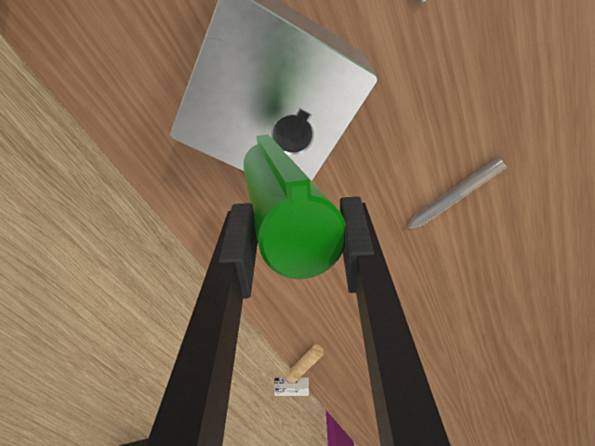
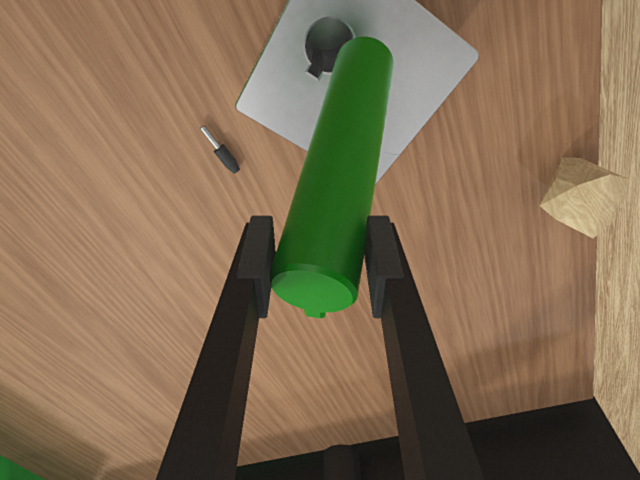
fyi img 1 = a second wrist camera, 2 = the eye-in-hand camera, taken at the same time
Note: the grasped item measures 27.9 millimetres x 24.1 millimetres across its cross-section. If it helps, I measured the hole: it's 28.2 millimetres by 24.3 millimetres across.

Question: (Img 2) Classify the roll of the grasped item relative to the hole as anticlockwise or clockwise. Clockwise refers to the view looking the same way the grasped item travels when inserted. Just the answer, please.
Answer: anticlockwise
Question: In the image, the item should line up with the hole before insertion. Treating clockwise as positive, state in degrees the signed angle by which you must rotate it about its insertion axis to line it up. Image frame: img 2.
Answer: +33°
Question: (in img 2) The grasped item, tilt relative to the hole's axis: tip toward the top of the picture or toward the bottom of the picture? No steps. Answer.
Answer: up
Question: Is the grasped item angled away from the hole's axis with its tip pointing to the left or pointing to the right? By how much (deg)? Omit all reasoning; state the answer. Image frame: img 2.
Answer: right, 11°
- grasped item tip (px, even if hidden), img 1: (265, 164)
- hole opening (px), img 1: (292, 135)
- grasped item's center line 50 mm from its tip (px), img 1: (277, 186)
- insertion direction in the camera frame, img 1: [0.00, -0.60, 0.80]
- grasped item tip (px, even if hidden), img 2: (364, 63)
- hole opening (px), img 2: (329, 46)
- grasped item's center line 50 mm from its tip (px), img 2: (346, 142)
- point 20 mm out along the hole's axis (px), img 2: (330, 56)
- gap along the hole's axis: 3.44 cm
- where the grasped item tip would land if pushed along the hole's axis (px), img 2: (358, 45)
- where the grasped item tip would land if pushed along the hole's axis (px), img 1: (269, 137)
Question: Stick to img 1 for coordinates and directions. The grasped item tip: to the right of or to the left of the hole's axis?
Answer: left
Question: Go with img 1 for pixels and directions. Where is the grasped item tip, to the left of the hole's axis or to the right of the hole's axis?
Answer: left
